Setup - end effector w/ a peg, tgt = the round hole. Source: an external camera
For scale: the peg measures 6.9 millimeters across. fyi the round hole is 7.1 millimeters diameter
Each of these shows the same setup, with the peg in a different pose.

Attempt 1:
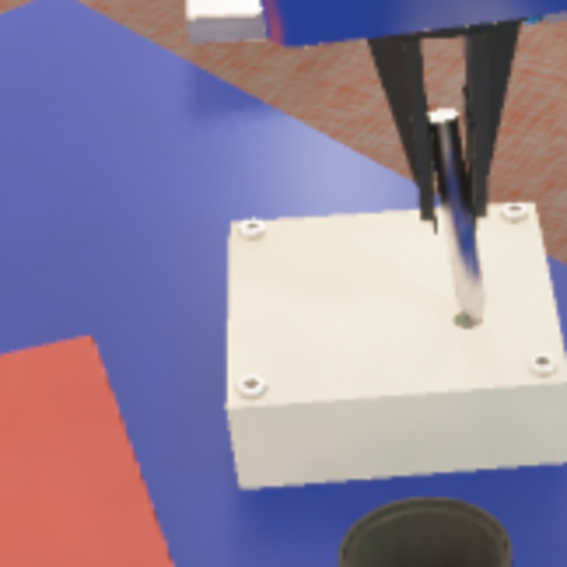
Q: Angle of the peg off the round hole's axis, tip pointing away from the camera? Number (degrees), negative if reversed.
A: -12

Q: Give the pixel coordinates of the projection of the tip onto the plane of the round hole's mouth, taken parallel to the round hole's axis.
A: (474, 319)

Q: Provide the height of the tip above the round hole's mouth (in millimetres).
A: 1 mm

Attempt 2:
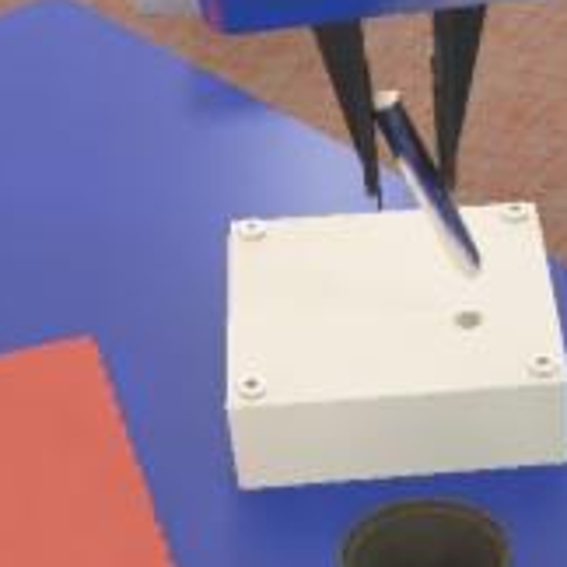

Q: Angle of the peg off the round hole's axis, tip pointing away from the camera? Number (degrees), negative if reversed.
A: 1

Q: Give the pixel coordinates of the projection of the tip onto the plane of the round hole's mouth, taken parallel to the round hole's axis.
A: (476, 316)

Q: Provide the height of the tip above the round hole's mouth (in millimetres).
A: 12 mm

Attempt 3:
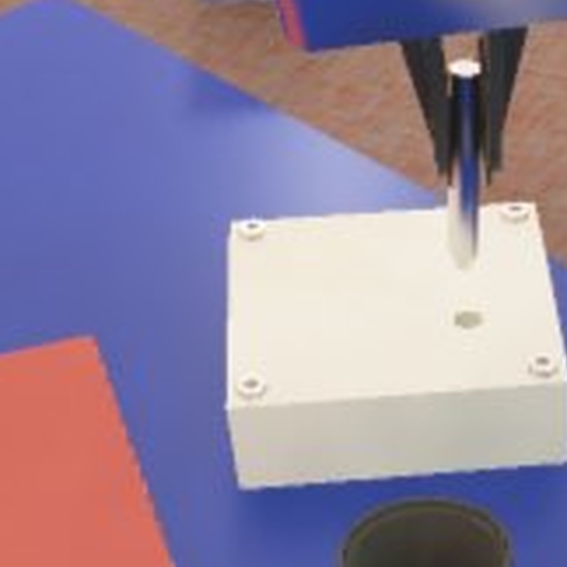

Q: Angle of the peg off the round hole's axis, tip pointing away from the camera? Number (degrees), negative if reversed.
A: -4

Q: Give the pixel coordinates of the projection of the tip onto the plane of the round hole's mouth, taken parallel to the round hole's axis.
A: (466, 311)

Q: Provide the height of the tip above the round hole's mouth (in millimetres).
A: 12 mm

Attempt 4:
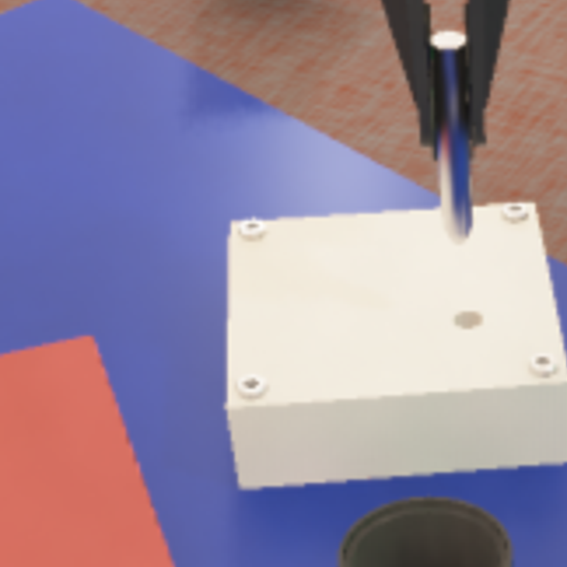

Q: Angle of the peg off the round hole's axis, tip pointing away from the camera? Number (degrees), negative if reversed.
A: 0

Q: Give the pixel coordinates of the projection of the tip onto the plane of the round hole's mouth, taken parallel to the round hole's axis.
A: (463, 327)

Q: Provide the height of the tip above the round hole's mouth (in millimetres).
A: 24 mm

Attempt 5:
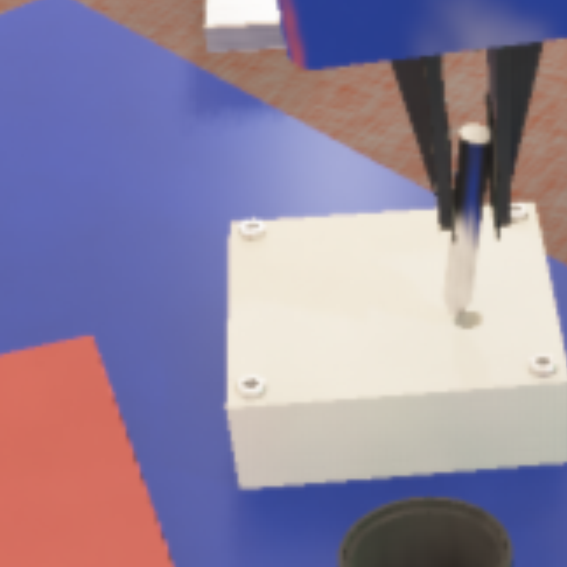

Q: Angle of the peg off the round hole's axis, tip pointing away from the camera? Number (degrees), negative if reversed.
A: 4

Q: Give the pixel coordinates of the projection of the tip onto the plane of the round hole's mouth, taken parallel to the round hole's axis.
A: (456, 320)

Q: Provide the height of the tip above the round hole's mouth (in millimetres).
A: 3 mm

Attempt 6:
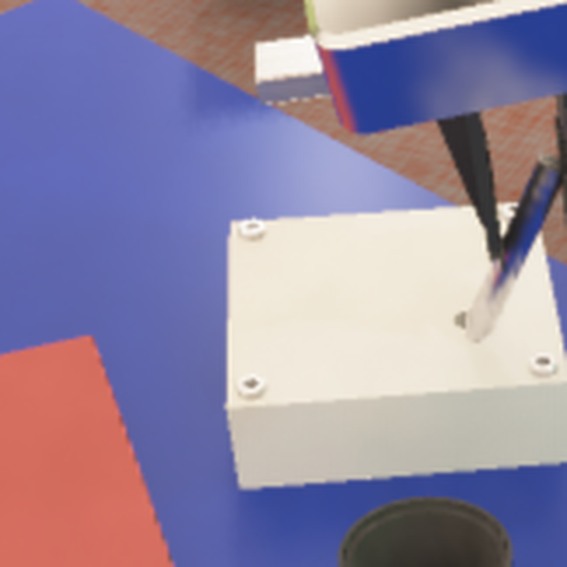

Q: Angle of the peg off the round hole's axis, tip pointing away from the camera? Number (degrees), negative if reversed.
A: -1

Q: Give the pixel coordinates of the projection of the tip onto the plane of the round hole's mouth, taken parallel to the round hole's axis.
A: (473, 341)

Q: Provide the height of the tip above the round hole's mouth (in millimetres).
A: 1 mm

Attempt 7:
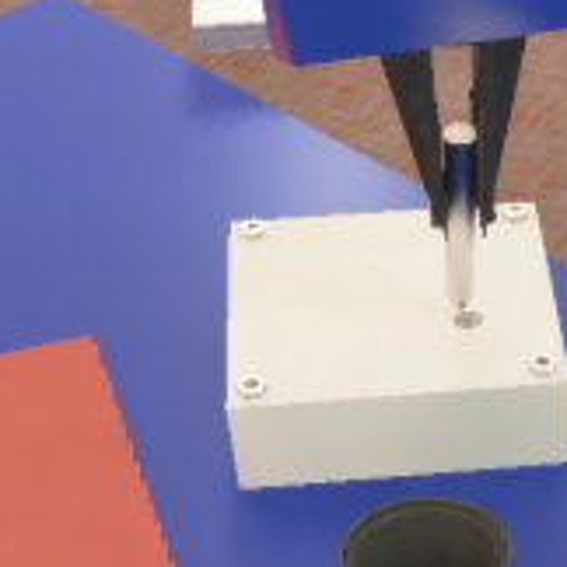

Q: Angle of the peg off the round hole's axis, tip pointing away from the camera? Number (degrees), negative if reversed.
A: 7

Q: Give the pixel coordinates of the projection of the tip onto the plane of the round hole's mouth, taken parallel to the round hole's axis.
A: (460, 314)

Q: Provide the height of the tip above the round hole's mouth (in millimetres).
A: 3 mm

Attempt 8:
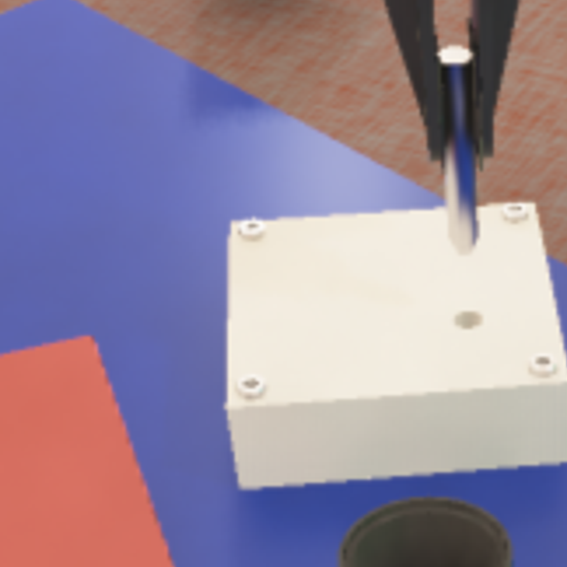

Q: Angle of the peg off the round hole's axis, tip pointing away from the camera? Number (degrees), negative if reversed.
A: 0

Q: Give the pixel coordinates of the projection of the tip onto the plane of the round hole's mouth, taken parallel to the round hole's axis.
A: (468, 319)

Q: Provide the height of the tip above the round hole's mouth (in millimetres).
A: 19 mm
